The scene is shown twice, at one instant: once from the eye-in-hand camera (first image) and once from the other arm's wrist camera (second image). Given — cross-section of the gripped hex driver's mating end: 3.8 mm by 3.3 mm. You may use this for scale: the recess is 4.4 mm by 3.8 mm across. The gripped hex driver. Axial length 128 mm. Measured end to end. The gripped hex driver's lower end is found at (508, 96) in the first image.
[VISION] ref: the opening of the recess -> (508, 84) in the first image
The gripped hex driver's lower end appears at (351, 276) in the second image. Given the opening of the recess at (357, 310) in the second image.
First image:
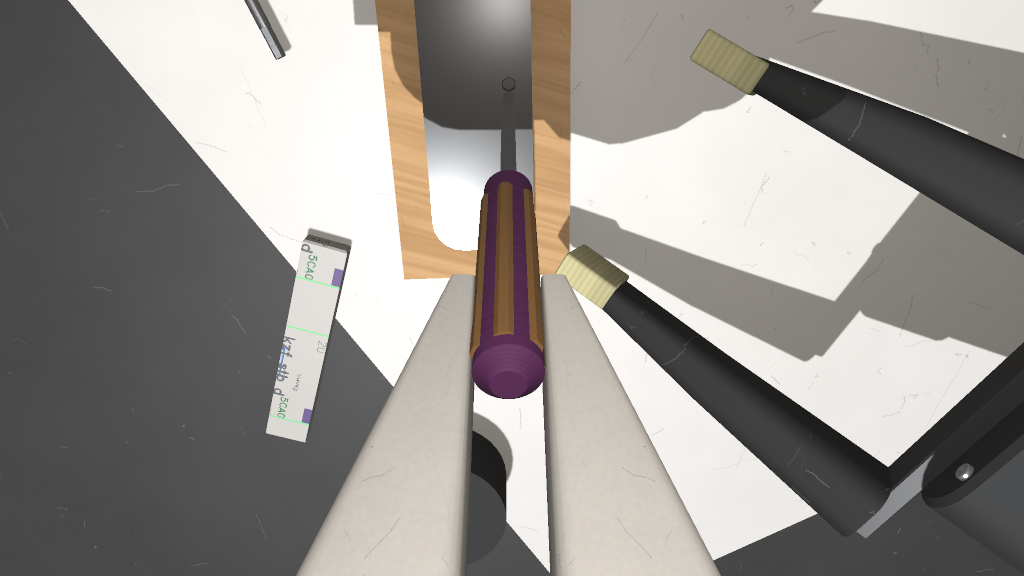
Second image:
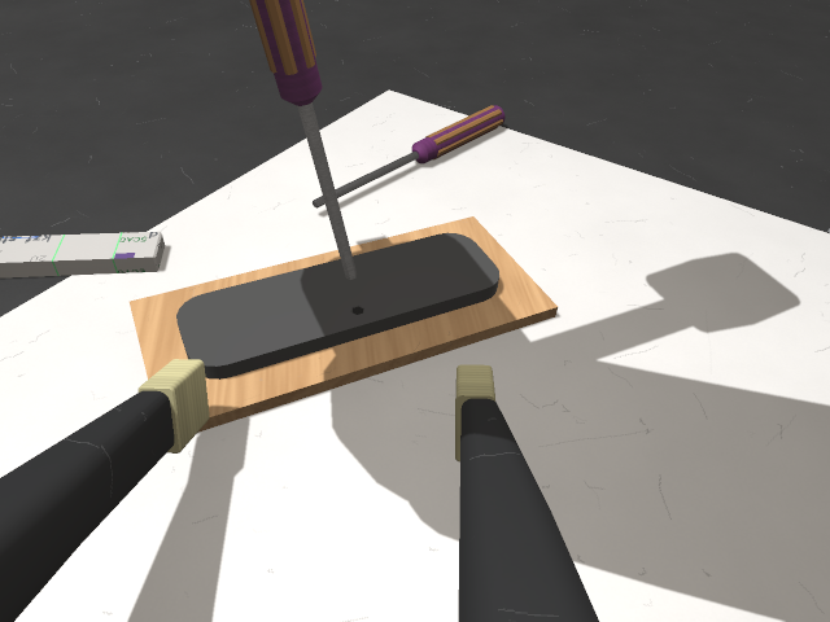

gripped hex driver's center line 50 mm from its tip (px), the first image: (508, 164)
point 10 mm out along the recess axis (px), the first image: (509, 88)
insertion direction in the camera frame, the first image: [-0.01, -0.40, 0.91]
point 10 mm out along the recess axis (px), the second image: (357, 287)
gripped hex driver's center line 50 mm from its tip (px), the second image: (315, 143)
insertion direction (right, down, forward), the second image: [-0.04, 0.73, 0.68]
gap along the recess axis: 15.2 mm
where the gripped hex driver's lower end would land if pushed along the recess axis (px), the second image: (352, 310)
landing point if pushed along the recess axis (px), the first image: (508, 90)
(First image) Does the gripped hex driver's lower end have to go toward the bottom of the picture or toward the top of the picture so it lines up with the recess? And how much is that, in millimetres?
up, 1.7 mm
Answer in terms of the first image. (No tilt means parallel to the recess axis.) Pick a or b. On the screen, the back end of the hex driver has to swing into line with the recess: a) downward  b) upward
b
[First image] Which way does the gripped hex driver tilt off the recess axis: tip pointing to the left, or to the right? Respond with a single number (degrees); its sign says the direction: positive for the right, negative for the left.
0
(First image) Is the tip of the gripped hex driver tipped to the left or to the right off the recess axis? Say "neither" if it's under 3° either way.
neither
